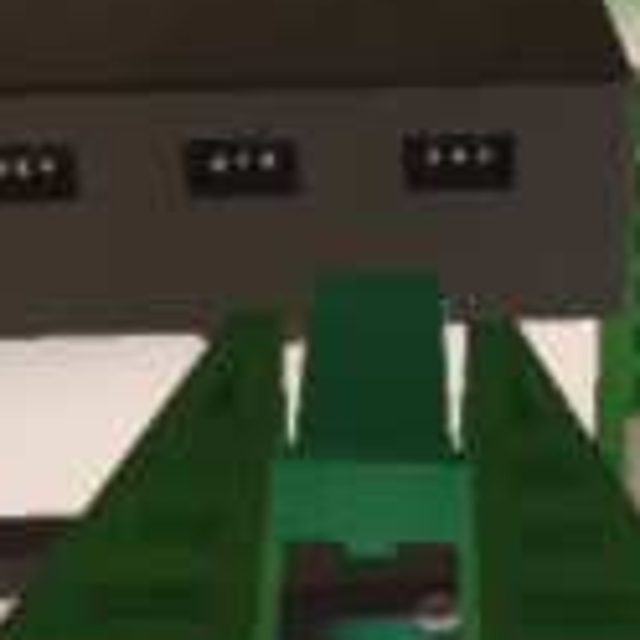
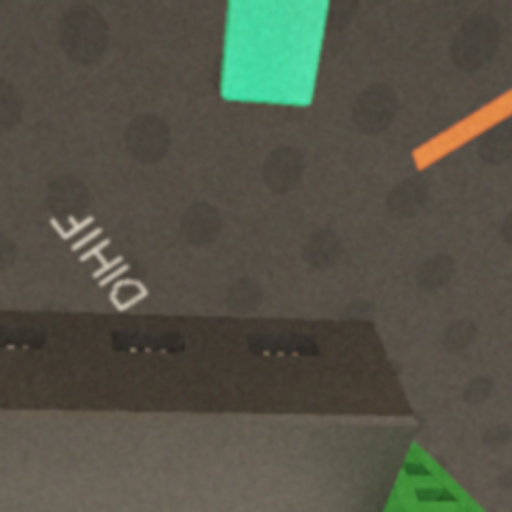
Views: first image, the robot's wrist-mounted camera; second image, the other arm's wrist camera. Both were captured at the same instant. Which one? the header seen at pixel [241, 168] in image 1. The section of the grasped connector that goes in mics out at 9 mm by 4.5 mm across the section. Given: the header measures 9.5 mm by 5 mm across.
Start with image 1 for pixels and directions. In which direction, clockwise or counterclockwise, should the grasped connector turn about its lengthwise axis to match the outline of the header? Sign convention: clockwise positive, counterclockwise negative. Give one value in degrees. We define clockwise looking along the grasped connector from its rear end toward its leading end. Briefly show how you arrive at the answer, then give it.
Across its leading end, its midline runs from [310, 296] to [442, 301]
Matched to the header, that would run from [310, 301] to [442, 297]
So it's rolled about 4° clockwise
=> -4
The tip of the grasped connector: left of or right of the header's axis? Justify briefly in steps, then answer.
Leading end at [376, 299], header at [241, 168]
Gap along the axis ≈ 29.0 mm
Pushed straight in, it lands at [378, 153]
Its miss has a component of 133.9 px right
Scale that way ≈ 12.25 px/mm
Offset = 133.9 / 12.25 = 10.9 mm
=> Right
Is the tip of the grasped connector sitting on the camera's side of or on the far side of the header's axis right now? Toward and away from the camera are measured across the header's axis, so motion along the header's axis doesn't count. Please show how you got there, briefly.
Image 1: leading end at [376, 299], header at [241, 168]
Image 2: leading end at [264, 96], header at [148, 340]
Let g be the gap along the axis, d the offset away from image 1's camera, and s the offset to the right in image 1
s ≈ 10.9 mm
In image 1 it looks 6.4 mm out along the axis: 0.35 g + 0.93 d - 0.1 s = 6.4
In image 2 it looks 24.8 mm out along the axis: 0.83 g - 0.55 d - 0.08 s = 24.8
Solving: g = 29.0 mm, d = -2.9 mm
=> Camera's side
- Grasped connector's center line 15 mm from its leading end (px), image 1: [374, 402]
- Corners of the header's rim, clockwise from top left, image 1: [180, 140], [297, 137], [301, 195], [187, 198]
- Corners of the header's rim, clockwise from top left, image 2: [112, 329], [183, 331], [185, 352], [111, 351]
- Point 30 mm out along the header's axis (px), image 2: [155, 80]
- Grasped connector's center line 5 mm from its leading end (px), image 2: [272, 38]
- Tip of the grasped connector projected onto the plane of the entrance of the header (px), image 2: [232, 338]
